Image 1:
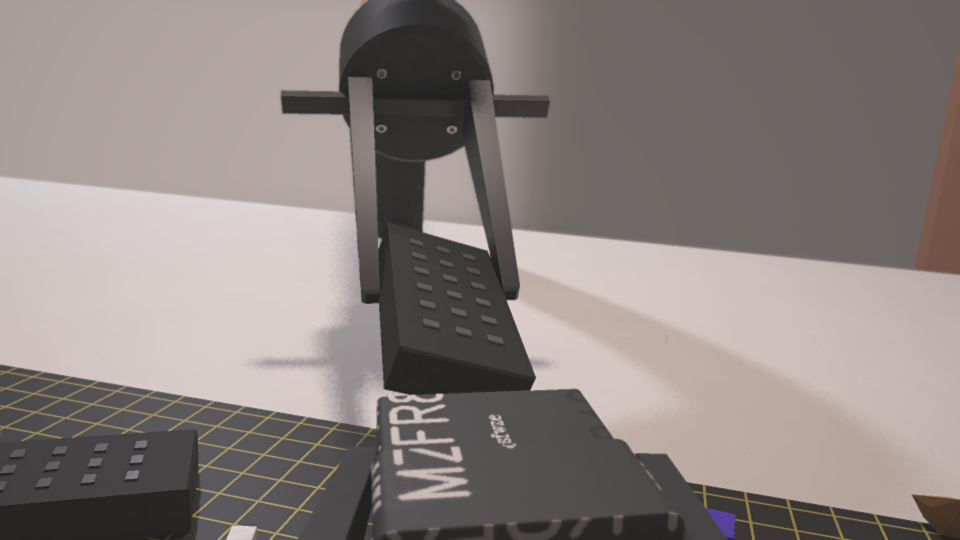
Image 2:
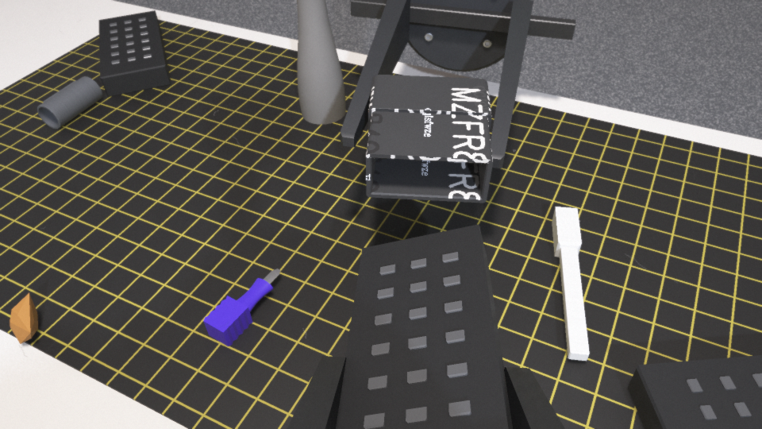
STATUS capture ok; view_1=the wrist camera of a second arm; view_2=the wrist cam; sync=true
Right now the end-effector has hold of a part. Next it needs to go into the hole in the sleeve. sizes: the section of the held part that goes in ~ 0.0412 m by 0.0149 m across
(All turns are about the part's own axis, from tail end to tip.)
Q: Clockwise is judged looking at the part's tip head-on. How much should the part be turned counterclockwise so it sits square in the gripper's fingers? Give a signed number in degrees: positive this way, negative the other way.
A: 17
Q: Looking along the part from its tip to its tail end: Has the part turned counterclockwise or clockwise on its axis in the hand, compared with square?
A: clockwise
